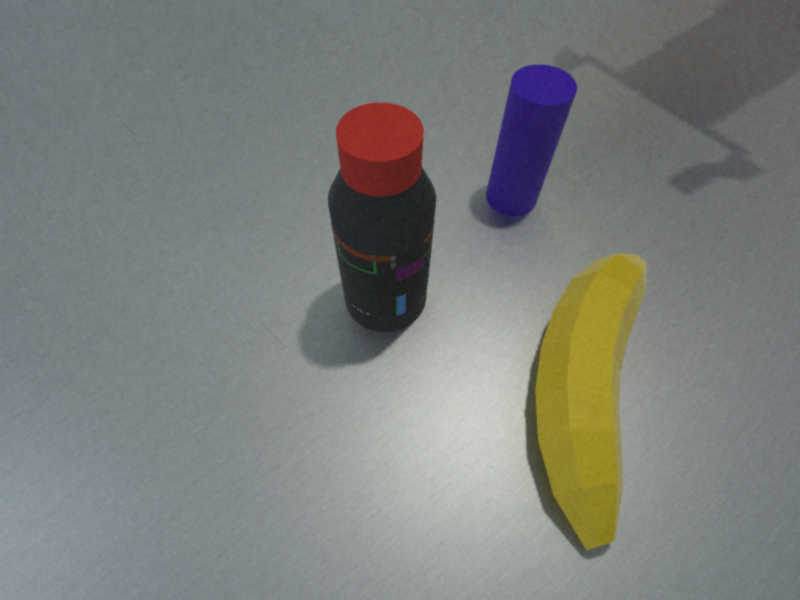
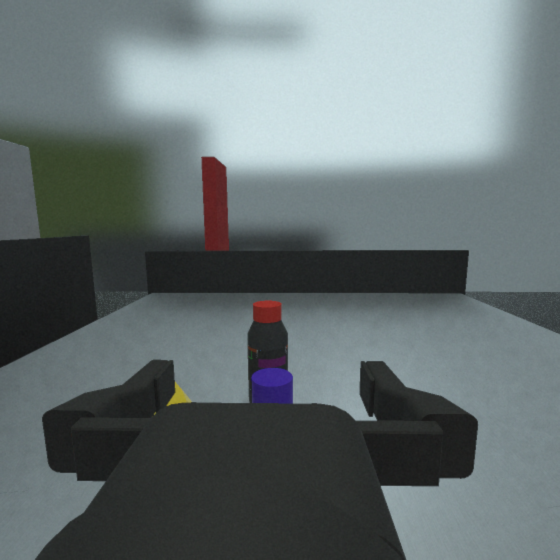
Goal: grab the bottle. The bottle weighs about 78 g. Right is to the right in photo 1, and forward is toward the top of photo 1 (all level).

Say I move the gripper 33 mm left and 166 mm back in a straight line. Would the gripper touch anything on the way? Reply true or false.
false
